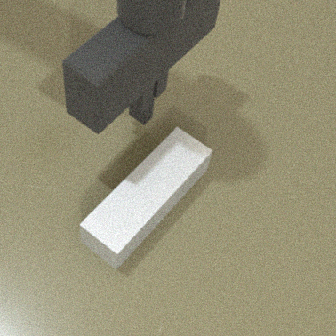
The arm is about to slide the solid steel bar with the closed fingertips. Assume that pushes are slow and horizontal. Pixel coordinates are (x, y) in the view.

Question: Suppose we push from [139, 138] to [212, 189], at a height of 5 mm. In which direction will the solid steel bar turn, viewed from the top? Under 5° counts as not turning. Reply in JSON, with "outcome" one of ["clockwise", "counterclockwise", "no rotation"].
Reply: {"outcome": "clockwise"}
